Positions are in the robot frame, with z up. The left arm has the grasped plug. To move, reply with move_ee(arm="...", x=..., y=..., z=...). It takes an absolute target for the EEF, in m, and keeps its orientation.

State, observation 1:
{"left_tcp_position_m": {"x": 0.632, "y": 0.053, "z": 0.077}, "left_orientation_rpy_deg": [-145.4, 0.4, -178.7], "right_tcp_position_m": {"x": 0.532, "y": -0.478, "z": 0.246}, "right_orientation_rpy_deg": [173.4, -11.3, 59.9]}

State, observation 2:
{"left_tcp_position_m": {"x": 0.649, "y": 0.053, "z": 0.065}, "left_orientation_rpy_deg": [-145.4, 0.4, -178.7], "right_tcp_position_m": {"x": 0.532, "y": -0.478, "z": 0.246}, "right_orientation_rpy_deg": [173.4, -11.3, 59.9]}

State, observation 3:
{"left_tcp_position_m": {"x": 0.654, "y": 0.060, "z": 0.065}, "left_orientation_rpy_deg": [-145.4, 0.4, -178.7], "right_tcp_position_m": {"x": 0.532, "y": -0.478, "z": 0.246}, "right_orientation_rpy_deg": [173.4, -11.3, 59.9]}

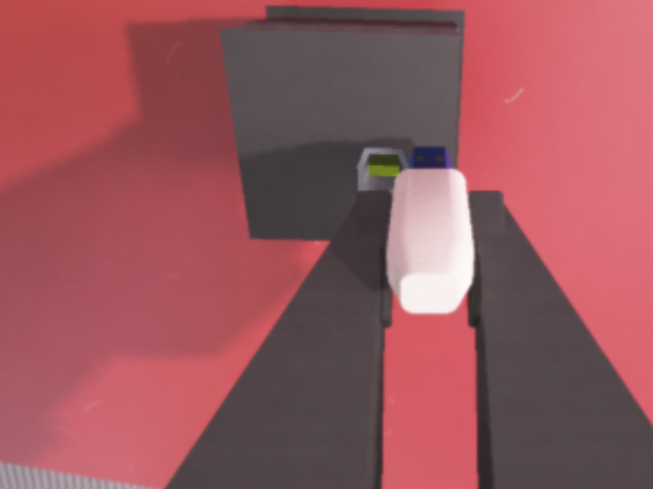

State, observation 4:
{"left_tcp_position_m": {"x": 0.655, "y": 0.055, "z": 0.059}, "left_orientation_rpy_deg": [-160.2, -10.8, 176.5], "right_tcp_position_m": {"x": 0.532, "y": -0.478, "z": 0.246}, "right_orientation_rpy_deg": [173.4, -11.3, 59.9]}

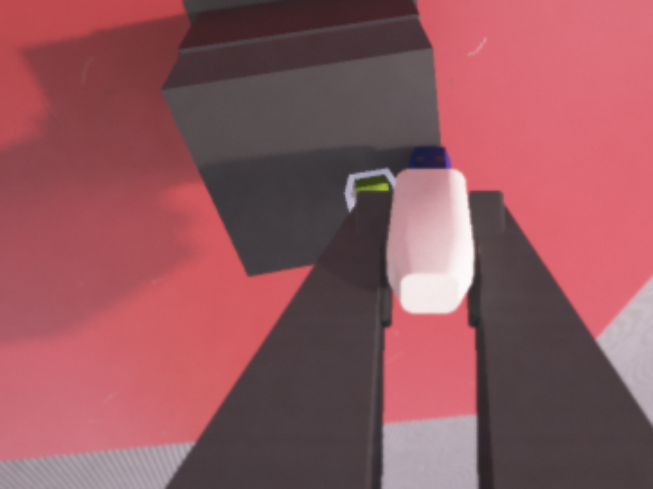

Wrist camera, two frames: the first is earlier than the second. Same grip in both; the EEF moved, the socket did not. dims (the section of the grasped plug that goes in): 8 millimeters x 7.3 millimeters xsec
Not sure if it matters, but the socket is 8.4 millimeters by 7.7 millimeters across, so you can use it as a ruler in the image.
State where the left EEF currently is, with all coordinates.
{"x": 0.655, "y": 0.055, "z": 0.059}
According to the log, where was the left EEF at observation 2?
{"x": 0.649, "y": 0.053, "z": 0.065}
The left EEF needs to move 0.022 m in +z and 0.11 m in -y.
move_ee(arm="left", x=0.655, y=-0.055, z=0.081)
